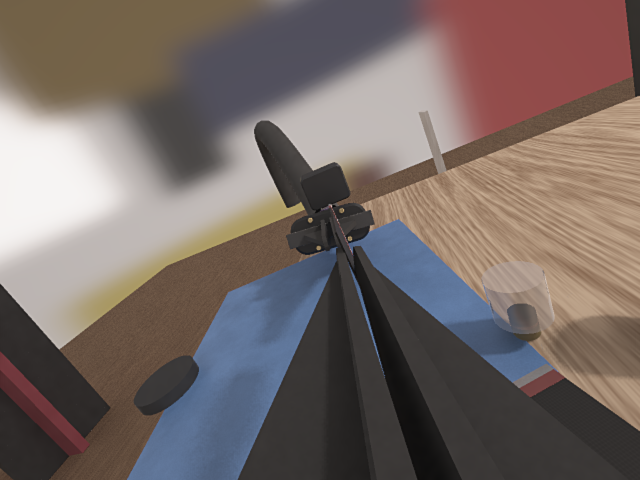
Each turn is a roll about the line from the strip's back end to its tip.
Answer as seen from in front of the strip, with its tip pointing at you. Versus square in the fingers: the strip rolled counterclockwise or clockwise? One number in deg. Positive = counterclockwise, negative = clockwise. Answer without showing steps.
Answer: -19
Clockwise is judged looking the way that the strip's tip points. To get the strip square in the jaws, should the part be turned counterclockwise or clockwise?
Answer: Clockwise
